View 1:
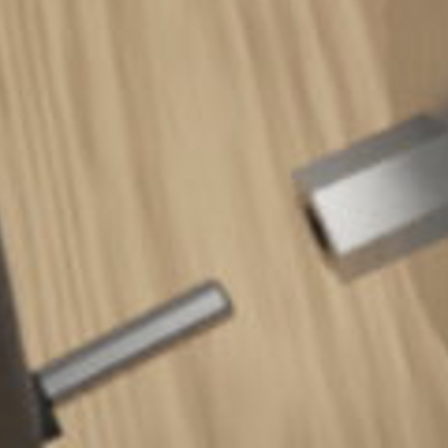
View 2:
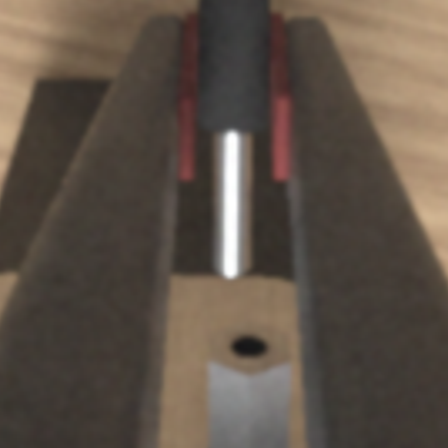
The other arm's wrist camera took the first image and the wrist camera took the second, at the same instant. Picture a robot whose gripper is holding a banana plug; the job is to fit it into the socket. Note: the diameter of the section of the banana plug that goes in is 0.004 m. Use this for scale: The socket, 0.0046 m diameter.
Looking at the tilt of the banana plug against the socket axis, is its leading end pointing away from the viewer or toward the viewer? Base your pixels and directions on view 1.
Toward
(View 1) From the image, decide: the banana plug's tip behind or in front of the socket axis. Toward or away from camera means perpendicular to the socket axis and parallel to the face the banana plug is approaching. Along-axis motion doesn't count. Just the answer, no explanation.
In front
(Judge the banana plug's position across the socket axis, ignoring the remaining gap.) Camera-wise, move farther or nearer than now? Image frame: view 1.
Farther
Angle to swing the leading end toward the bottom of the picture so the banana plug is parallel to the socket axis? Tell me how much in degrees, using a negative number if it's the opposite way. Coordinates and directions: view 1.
2.9
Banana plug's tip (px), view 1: (227, 295)
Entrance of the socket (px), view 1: (317, 228)
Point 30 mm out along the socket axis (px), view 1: (0, 373)
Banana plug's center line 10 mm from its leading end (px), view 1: (124, 349)
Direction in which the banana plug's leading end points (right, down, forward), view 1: [0.88, -0.47, 0.06]
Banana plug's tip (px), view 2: (231, 271)
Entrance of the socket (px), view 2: (249, 347)
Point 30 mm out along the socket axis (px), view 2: (251, 111)
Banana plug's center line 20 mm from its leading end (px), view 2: (233, 104)
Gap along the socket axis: 10 mm
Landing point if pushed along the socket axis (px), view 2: (231, 345)
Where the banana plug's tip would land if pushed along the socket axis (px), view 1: (328, 248)
